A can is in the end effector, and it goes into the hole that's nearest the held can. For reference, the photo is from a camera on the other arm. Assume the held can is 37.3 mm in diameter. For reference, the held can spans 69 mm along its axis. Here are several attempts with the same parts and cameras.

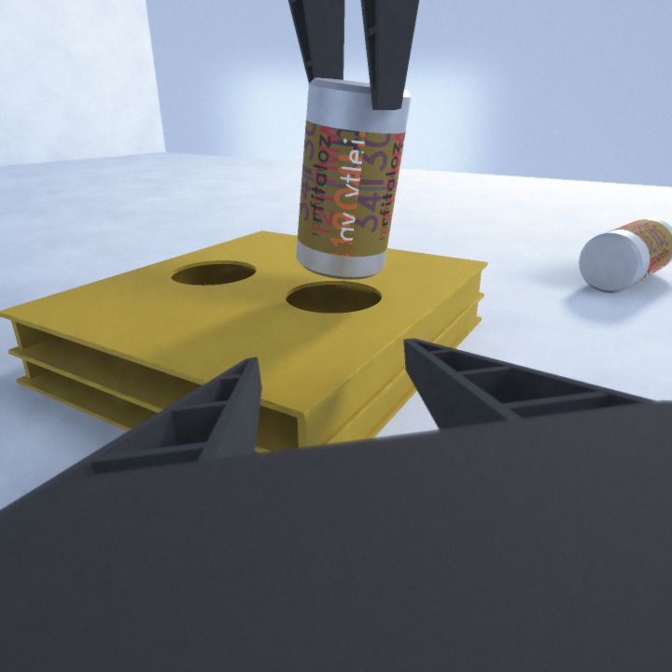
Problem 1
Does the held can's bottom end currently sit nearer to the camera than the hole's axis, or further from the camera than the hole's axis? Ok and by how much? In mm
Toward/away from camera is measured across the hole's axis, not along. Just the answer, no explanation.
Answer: 0.1 mm further
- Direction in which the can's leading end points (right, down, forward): [-0.11, 0.88, 0.47]

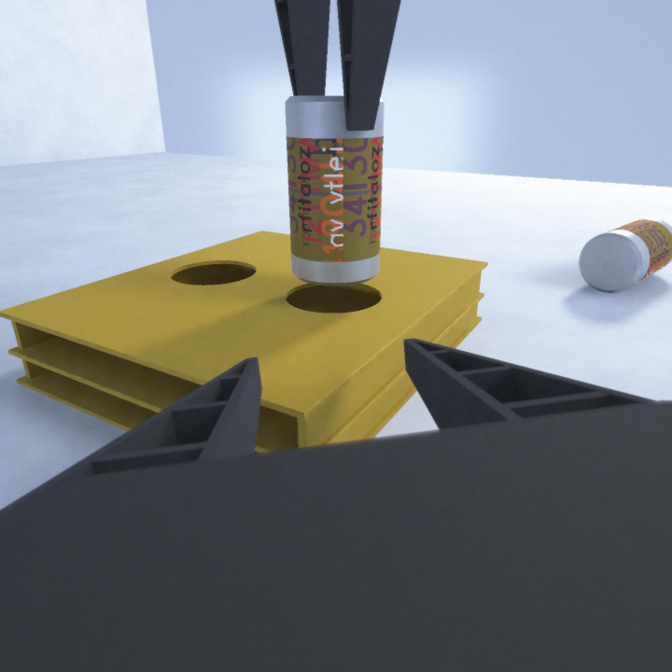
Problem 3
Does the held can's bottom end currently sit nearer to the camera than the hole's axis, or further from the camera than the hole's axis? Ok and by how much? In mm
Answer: 1.3 mm further
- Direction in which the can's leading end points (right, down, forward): [0.00, 0.91, 0.41]

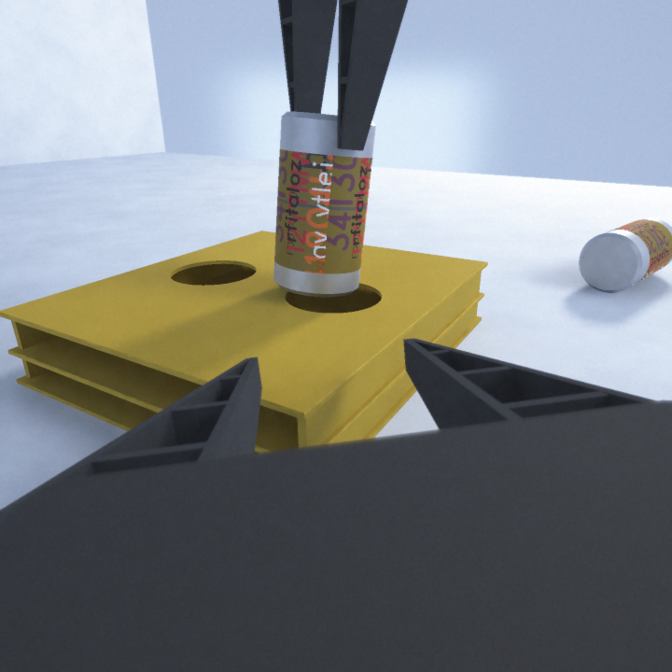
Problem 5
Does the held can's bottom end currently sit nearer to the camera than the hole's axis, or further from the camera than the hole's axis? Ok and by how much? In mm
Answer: 5.4 mm further
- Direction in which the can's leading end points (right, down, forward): [-0.09, 0.93, 0.36]

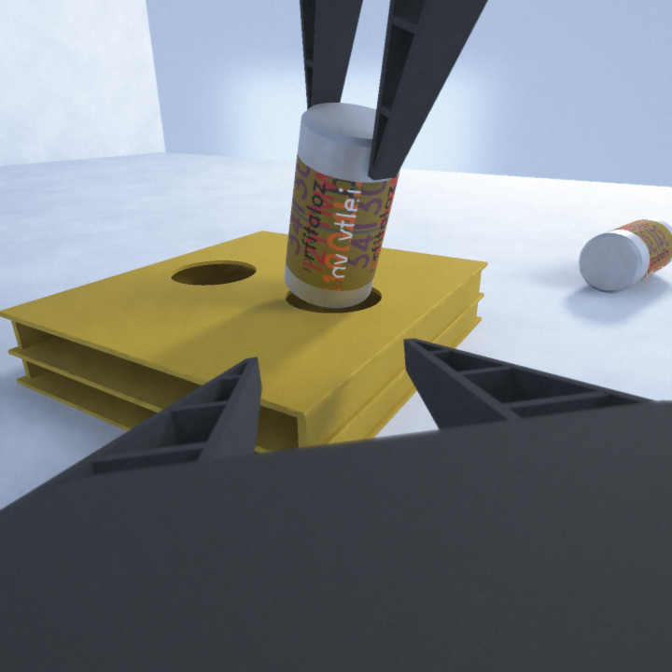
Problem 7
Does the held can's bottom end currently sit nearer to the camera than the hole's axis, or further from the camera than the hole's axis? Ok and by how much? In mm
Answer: 1.2 mm nearer
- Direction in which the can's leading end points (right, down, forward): [-0.16, 0.75, 0.64]

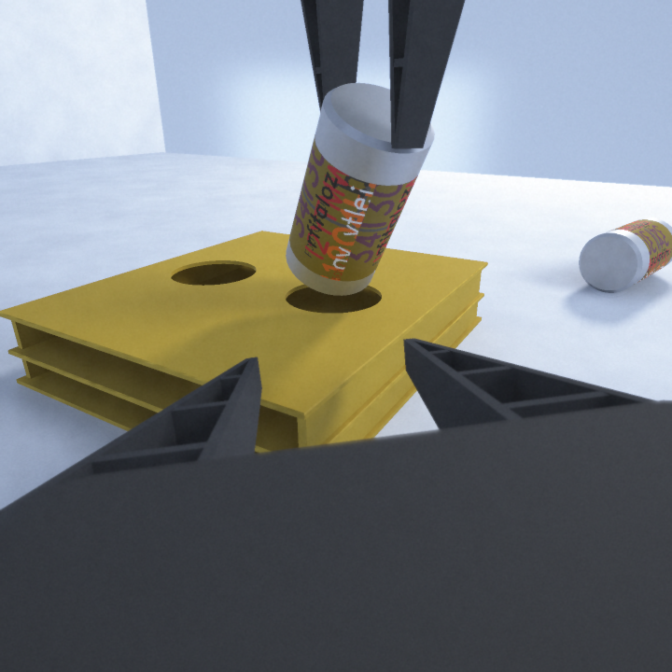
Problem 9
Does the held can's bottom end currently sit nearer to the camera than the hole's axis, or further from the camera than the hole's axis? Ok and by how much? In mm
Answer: 2.7 mm nearer
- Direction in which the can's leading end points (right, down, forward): [-0.26, 0.60, 0.76]

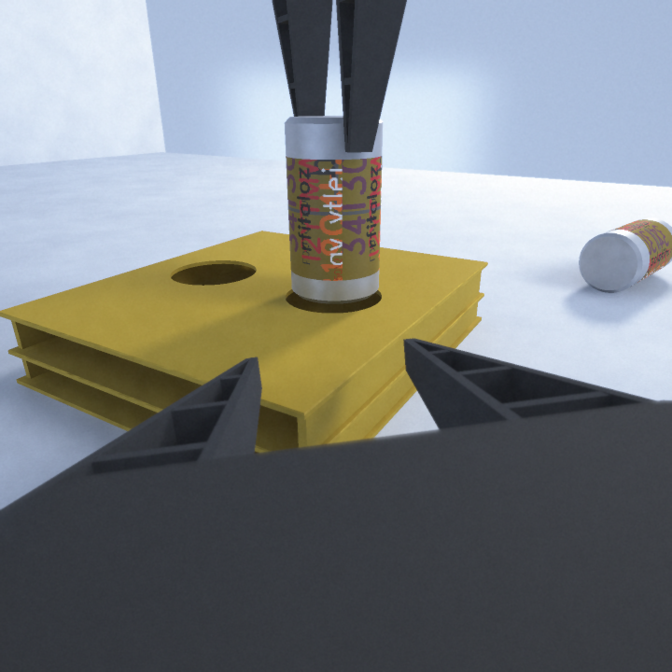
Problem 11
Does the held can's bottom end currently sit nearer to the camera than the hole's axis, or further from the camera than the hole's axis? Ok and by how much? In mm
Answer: 0.1 mm nearer
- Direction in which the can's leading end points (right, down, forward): [0.01, 0.92, 0.40]

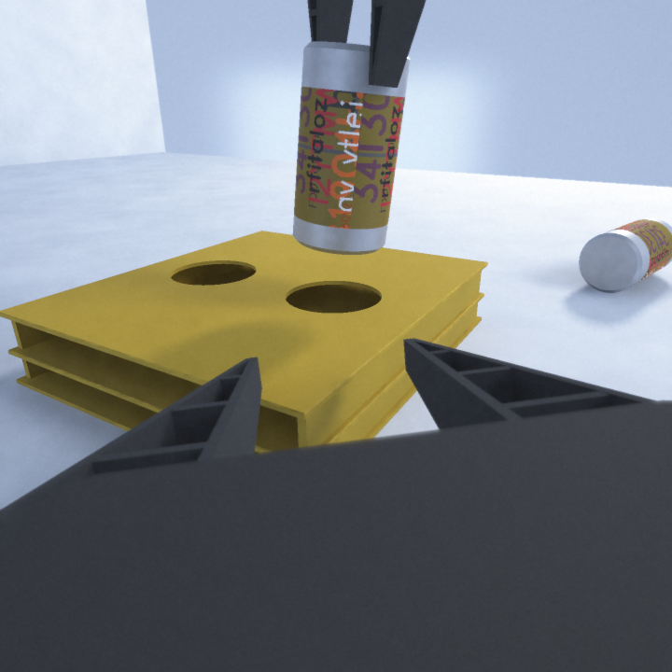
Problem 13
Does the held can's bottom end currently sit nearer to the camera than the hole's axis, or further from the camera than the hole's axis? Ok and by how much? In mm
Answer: 6.0 mm nearer
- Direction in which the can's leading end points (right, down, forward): [-0.10, 0.90, 0.42]
